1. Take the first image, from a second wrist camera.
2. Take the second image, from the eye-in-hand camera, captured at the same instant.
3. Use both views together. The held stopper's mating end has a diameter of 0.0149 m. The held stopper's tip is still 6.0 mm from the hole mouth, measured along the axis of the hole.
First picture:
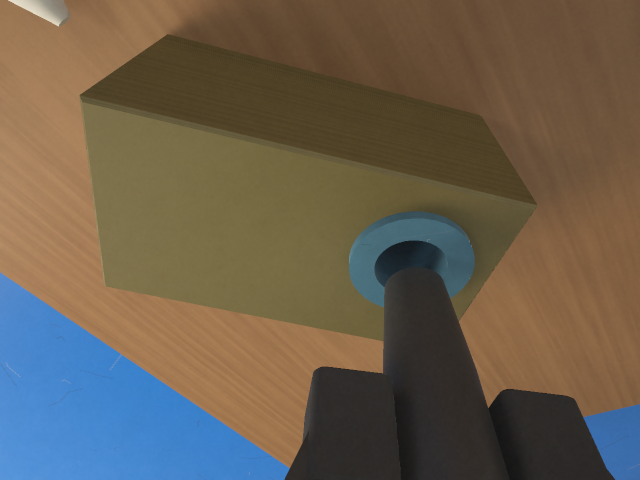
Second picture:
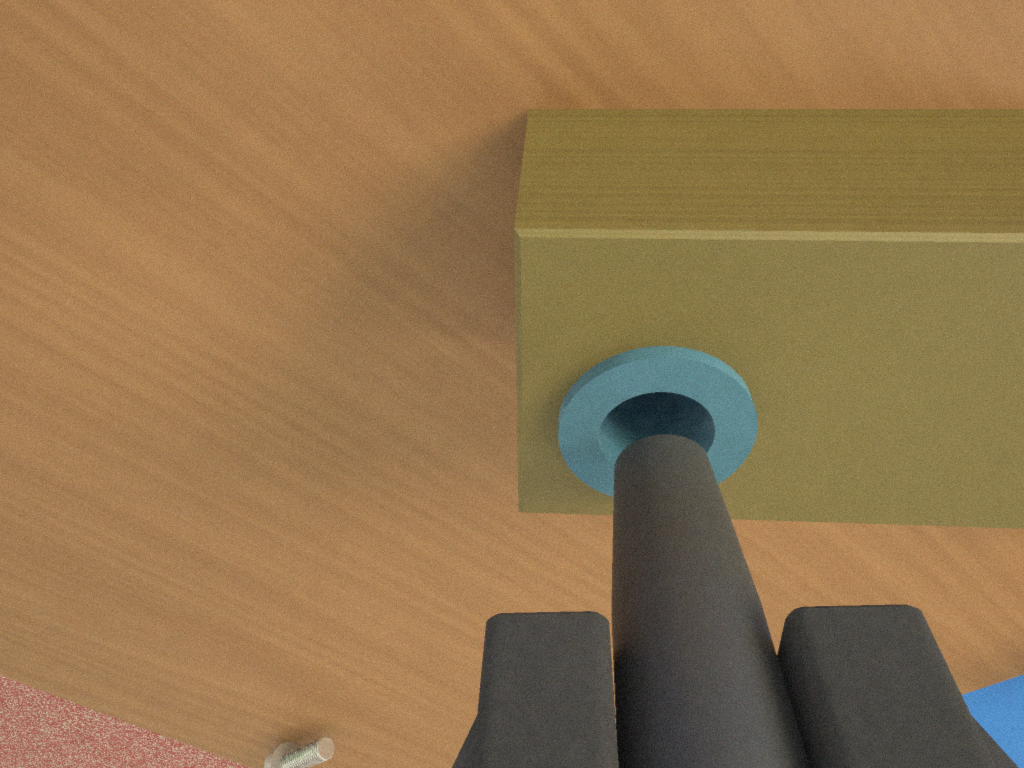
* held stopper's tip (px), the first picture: (414, 288)
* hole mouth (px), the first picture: (410, 268)
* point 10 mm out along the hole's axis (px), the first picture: (416, 304)
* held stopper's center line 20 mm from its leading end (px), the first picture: (429, 377)
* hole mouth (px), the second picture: (656, 436)
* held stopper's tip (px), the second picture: (661, 468)
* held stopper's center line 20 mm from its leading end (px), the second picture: (684, 610)
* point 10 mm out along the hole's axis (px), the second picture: (665, 493)
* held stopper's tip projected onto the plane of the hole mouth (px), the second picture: (656, 436)
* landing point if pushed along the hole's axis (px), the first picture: (410, 268)
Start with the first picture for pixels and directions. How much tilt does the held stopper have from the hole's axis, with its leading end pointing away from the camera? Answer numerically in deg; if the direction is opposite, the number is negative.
0
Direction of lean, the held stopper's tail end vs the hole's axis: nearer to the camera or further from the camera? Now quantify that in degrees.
0°
